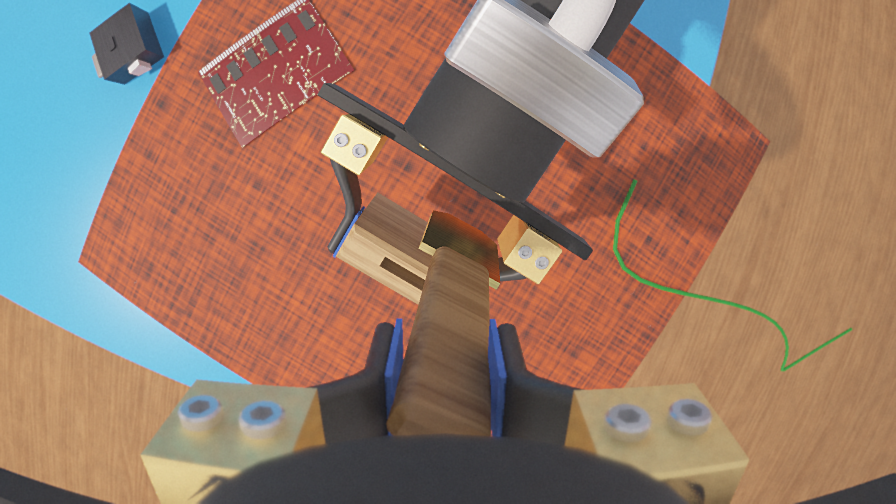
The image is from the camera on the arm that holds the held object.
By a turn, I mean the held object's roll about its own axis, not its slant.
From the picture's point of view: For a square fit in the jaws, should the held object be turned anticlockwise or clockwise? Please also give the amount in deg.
anticlockwise, 28 degrees
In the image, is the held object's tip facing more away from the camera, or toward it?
away
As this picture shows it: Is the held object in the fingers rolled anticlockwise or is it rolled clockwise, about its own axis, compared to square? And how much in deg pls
clockwise, 28 degrees
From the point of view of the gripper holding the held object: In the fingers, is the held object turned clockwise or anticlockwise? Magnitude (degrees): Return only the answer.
clockwise, 28 degrees
